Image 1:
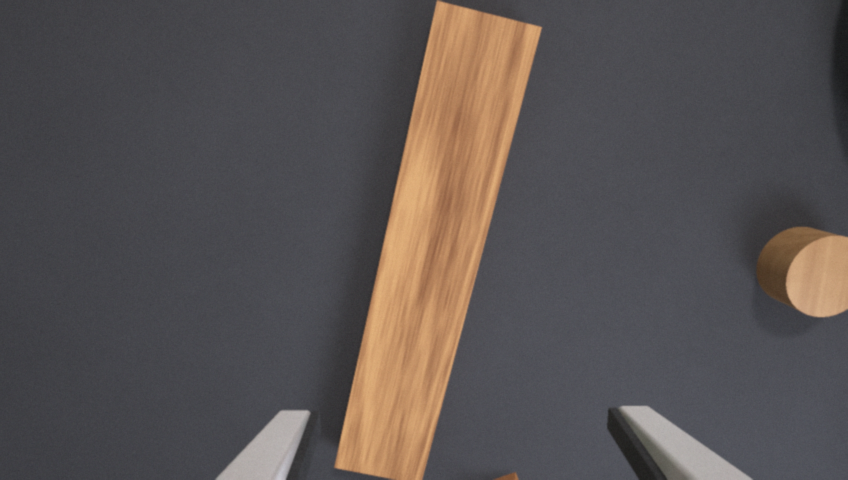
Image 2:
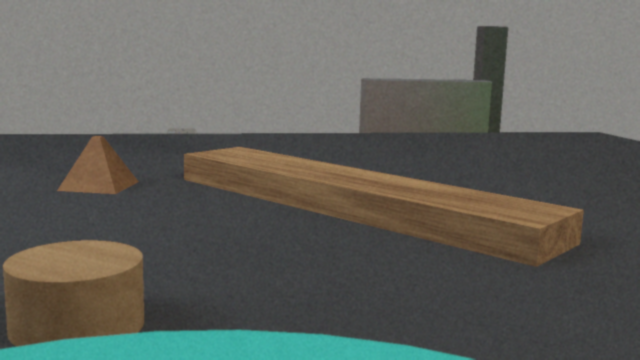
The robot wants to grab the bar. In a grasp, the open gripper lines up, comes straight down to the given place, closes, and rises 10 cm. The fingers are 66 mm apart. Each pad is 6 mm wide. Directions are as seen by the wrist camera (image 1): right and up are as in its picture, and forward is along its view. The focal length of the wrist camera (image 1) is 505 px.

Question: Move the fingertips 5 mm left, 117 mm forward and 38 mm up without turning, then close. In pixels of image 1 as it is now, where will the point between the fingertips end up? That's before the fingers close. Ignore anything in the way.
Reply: (432, 247)

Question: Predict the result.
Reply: It's held firmly, and lifts cleanly.

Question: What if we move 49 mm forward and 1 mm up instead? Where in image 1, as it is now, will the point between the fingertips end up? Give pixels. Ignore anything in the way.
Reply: (452, 363)

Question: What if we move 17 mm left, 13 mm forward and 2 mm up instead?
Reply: (393, 392)

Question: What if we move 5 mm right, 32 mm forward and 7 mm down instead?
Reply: (470, 403)
